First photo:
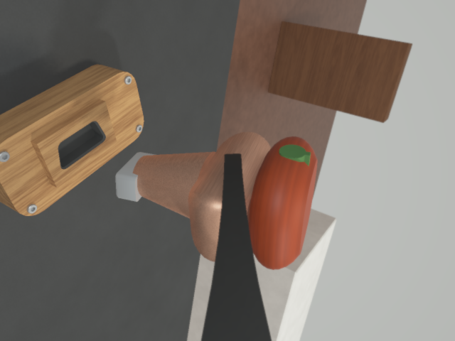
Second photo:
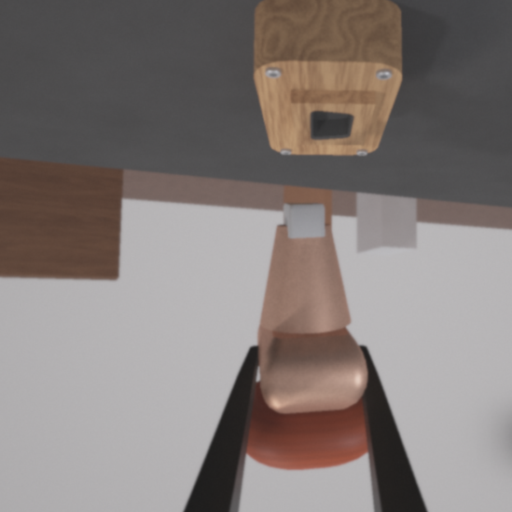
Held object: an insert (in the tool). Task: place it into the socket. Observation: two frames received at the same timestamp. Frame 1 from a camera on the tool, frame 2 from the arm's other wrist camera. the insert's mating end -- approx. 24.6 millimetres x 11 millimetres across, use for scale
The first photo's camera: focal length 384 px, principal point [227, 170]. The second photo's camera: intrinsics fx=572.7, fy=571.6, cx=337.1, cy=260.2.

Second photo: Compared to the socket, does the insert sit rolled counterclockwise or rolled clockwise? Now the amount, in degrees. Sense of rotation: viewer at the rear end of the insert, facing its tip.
6 degrees clockwise
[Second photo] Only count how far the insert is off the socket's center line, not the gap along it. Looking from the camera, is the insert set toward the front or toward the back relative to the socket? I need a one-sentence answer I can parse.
It is set toward the back.
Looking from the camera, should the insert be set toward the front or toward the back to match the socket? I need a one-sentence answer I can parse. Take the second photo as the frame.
It should be set toward the front.
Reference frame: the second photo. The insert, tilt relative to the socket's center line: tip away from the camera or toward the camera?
Toward
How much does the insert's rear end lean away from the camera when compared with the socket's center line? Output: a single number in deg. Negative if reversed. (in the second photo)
14
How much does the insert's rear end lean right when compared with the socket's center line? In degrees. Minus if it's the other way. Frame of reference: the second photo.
1
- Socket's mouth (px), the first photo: [81, 143]
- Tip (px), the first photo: [129, 172]
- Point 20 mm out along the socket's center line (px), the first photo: [113, 156]
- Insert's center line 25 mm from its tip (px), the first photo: [180, 182]
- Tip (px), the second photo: [303, 203]
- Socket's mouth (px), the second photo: [331, 126]
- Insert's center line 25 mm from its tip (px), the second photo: [304, 282]
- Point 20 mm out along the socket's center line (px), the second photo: [331, 188]
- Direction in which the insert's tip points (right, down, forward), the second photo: [-0.01, -0.99, -0.13]
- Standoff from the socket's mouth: 24.3 mm
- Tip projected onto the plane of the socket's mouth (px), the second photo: [303, 128]
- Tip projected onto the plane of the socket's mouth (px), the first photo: [90, 155]
